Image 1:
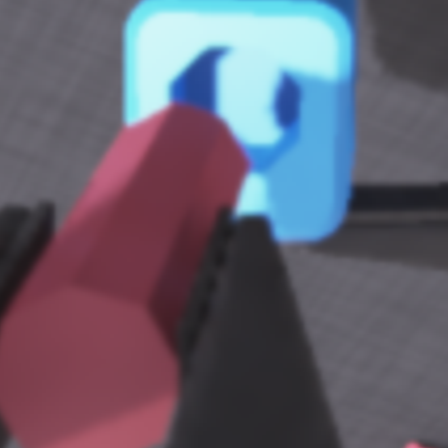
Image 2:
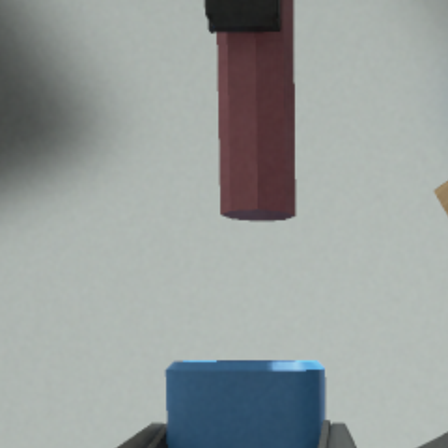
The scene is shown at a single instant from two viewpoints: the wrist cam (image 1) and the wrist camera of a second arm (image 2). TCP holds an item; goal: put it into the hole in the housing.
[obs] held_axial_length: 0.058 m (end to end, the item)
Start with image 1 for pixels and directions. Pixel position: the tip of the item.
(182, 169)
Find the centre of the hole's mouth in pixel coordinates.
(234, 111)
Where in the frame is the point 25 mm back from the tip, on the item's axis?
(147, 242)
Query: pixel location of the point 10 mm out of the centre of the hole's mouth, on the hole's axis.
(225, 132)
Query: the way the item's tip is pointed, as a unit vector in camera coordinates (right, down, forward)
[0.00, -0.30, 0.96]
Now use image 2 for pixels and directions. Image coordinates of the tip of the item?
(258, 215)
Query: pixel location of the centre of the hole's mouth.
(257, 360)
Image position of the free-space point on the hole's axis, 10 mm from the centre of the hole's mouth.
(256, 307)
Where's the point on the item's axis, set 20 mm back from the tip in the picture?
(256, 106)
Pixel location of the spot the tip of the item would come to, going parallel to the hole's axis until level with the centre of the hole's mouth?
(260, 360)
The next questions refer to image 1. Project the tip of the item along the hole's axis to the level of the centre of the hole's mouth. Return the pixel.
(211, 107)
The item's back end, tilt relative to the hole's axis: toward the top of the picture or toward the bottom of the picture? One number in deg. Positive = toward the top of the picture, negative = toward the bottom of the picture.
0
